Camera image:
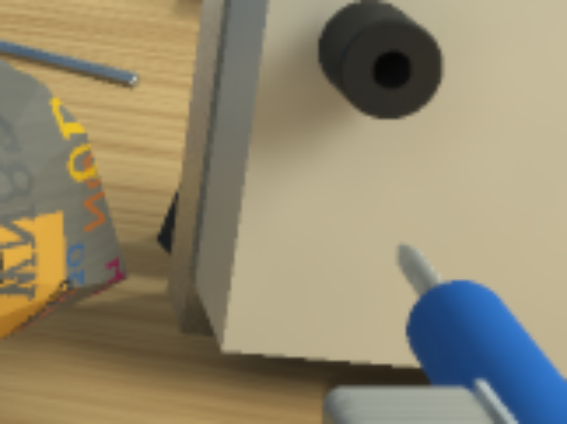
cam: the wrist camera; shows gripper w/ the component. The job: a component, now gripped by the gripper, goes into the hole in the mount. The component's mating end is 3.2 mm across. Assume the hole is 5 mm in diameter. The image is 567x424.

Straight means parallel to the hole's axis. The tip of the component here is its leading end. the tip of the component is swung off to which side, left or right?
right

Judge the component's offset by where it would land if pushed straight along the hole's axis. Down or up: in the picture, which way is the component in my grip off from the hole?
down

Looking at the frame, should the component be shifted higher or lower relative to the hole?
Higher
